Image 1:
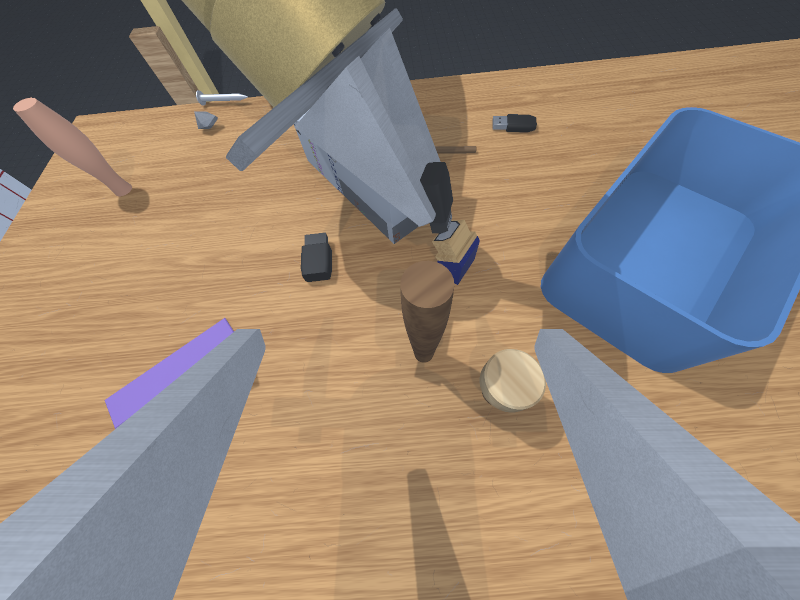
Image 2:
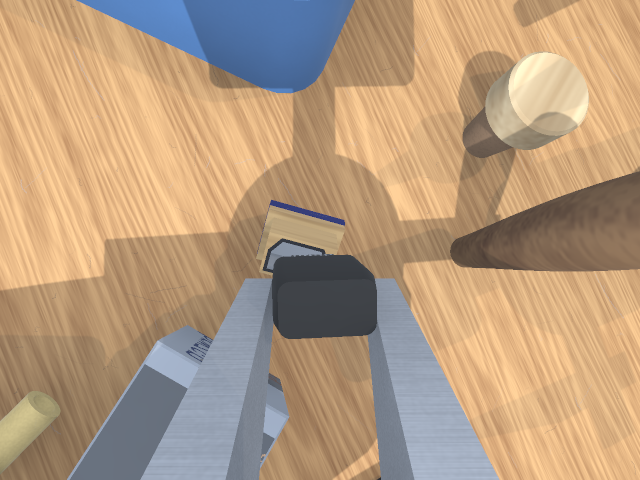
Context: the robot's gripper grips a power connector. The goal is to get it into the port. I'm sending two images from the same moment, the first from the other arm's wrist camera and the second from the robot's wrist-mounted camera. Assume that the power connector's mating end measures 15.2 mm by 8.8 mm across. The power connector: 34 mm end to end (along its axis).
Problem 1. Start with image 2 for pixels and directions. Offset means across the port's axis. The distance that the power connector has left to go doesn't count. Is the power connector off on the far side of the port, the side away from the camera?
No
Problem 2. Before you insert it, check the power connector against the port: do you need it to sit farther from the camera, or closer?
Farther
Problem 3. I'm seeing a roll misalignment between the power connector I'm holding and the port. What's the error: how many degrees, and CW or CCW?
17° CCW
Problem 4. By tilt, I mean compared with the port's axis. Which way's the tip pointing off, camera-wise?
Away from the camera.
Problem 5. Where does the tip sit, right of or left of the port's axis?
Right
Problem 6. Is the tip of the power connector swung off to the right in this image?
No.
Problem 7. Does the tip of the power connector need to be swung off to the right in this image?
Yes.
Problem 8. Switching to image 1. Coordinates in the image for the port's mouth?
x=448, y=230
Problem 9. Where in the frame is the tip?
x=442, y=224
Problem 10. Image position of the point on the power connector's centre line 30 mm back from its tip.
x=433, y=180
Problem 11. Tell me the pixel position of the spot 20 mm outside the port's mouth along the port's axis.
x=434, y=203
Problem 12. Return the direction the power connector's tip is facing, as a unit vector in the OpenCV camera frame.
[0.26, 0.53, 0.81]
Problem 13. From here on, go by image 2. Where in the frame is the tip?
x=312, y=271
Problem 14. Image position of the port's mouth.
x=297, y=261
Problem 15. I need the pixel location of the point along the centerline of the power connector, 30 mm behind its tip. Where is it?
x=325, y=303
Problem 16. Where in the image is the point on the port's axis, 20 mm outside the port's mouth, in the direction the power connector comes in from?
x=293, y=300
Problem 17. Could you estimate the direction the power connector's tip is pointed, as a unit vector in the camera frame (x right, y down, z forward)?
[-0.10, -0.12, 0.99]
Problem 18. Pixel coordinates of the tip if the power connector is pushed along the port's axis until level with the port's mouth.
x=313, y=256
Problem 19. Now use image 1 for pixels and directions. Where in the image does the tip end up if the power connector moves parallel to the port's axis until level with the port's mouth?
x=448, y=235
